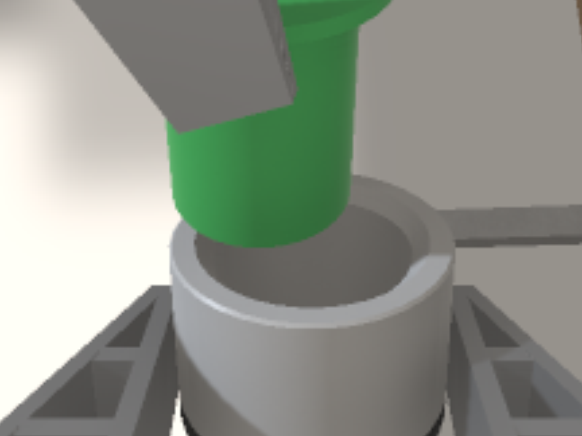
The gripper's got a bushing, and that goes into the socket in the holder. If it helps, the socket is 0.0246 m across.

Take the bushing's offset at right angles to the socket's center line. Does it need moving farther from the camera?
No.

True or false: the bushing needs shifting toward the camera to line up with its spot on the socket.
True

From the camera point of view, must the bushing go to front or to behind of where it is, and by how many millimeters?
To front, 7.2 mm

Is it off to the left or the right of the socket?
left

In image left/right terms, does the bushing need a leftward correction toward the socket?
No

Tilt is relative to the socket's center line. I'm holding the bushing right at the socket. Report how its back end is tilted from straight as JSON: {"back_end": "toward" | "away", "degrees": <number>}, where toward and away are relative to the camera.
{"back_end": "toward", "degrees": 12}
